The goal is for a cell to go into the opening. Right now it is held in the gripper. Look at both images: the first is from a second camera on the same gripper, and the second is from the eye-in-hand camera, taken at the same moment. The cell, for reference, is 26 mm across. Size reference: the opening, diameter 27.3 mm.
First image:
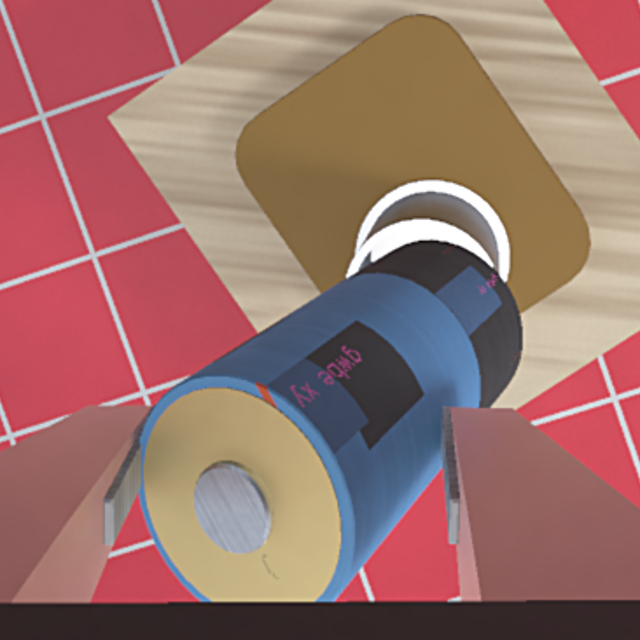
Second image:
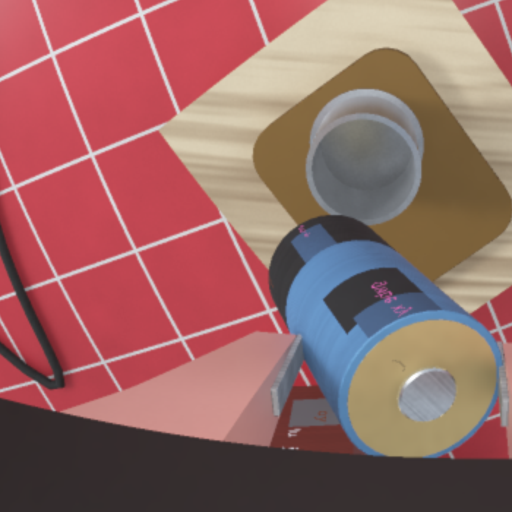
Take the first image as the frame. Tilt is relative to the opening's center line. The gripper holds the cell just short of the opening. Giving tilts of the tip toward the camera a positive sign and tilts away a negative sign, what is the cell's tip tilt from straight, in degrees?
+6°

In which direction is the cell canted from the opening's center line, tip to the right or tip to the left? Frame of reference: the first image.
Right

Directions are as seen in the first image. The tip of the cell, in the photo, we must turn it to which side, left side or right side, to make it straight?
left

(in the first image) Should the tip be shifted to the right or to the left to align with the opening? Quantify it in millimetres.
4.0 mm left

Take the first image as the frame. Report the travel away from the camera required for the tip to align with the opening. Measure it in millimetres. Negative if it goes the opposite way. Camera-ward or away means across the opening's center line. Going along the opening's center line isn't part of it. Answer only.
11.4

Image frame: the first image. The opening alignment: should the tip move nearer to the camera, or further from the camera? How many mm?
11.4 mm further

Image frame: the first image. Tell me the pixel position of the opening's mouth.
(421, 297)

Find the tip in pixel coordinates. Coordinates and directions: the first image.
(440, 324)

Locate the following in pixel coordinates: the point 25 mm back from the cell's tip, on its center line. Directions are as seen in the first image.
(359, 395)

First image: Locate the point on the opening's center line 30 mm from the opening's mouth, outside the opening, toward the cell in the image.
(406, 357)

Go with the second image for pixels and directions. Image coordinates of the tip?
(329, 274)

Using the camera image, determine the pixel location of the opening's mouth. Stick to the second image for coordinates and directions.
(363, 170)

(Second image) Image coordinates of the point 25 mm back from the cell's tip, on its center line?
(368, 323)

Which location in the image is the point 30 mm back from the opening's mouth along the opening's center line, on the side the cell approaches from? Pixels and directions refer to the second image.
(359, 207)

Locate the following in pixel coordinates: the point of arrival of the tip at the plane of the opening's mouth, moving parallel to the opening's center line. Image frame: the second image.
(341, 208)

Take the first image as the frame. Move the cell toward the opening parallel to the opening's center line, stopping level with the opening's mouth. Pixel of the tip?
(454, 246)
